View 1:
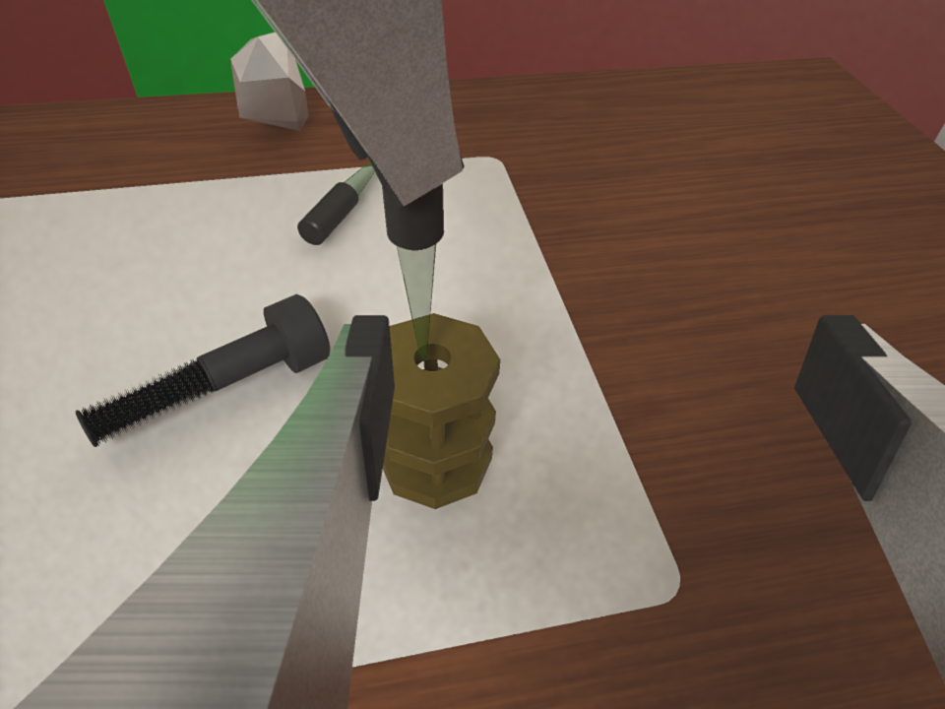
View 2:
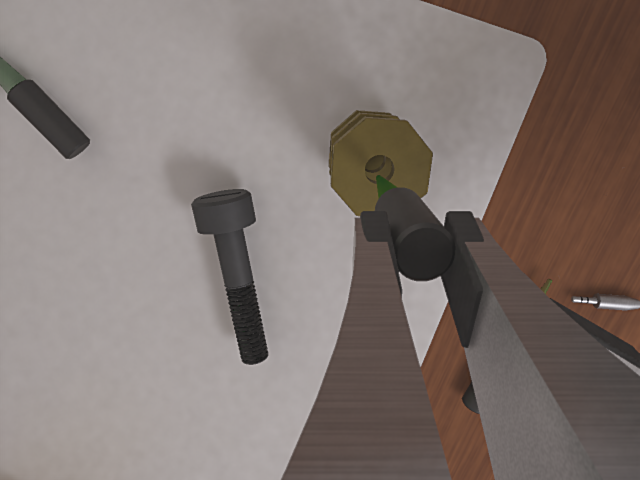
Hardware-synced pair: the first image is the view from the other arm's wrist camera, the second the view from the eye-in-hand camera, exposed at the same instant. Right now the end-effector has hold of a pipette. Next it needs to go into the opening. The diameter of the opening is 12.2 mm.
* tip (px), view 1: (423, 357)
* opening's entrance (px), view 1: (432, 357)
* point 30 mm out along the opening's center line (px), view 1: (430, 288)
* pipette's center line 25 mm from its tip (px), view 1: (420, 301)
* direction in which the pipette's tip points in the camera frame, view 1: [-0.01, 0.66, 0.75]
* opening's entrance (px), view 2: (379, 169)
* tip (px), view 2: (378, 177)
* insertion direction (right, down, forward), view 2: [0.00, -0.30, 0.95]
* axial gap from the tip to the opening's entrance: 1.2 mm
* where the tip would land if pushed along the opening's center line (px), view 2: (378, 177)
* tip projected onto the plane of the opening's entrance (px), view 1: (423, 359)
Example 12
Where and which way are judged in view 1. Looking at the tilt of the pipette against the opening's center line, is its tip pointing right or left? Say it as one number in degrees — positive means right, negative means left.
0.9
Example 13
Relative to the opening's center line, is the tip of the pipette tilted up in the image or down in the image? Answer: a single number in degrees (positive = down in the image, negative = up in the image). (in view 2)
-1.3
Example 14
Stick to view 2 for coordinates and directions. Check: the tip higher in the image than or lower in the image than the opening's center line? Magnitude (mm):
3.0 mm lower
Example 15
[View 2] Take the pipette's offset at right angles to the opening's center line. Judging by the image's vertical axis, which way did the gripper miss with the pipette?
Down
